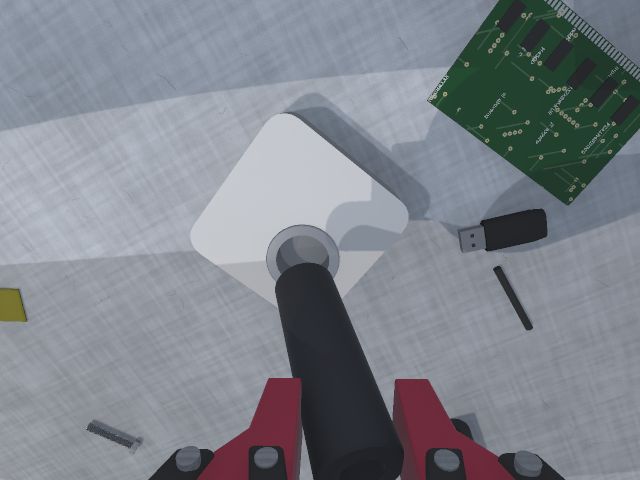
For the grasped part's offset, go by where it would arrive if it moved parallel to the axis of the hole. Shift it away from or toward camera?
Away
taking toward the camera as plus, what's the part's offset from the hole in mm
+6.1 mm
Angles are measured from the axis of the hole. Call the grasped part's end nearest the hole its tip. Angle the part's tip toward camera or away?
away
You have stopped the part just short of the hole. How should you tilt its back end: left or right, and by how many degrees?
Left, 15°
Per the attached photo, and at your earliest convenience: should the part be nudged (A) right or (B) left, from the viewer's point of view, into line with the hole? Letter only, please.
B
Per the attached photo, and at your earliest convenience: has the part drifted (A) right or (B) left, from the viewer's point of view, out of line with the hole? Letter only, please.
A
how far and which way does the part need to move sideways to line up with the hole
2.2 mm left
